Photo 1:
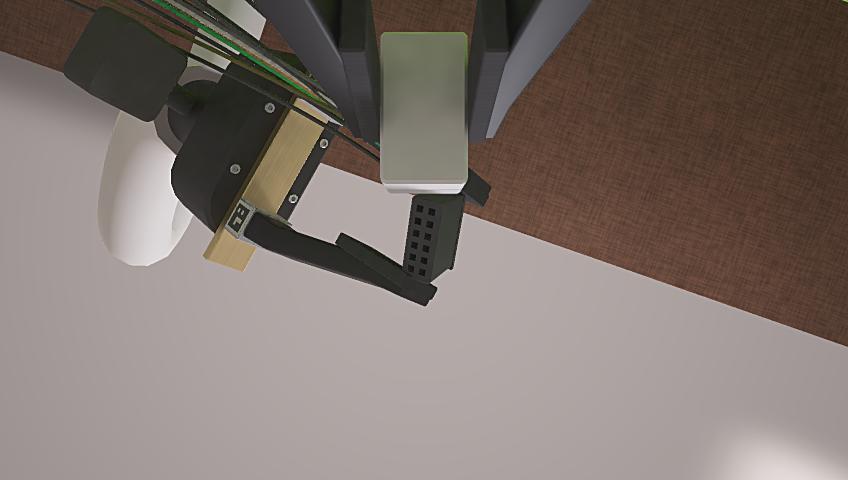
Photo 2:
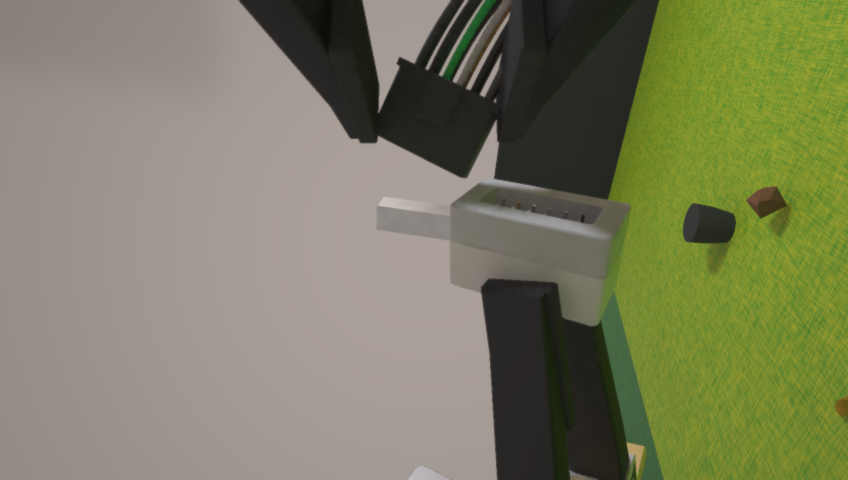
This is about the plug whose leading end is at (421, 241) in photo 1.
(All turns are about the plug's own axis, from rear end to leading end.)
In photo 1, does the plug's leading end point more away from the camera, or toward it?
toward

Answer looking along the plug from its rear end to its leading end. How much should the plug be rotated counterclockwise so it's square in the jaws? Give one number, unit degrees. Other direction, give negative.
12
